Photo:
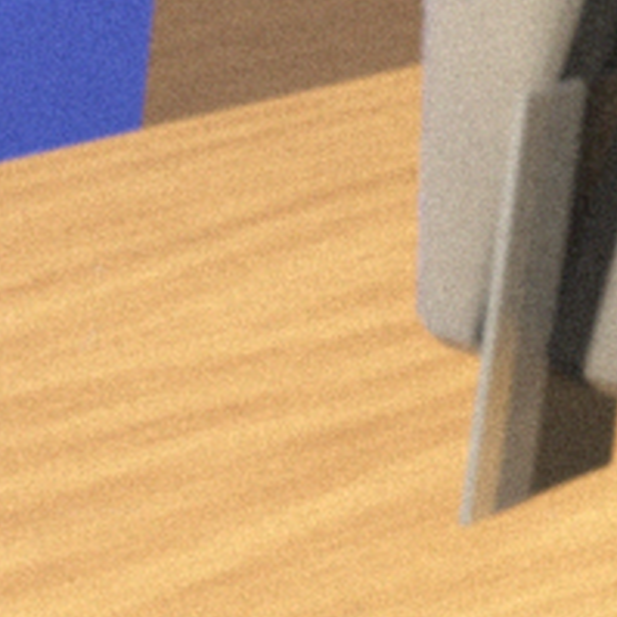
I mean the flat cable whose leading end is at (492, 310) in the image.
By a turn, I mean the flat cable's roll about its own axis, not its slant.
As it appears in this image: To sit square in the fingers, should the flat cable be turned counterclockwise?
no
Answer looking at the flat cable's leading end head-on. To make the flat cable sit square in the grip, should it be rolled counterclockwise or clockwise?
clockwise
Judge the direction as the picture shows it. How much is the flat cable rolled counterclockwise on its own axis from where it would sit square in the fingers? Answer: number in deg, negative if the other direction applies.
5
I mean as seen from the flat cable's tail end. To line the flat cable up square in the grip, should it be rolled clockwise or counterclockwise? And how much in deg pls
counterclockwise, 5°
